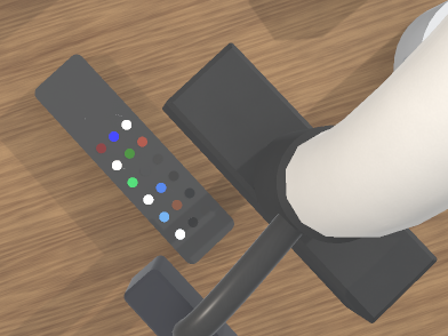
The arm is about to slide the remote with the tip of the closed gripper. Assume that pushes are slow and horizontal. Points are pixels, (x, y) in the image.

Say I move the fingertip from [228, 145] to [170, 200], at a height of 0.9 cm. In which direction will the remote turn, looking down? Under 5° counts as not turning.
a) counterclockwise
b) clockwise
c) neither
b
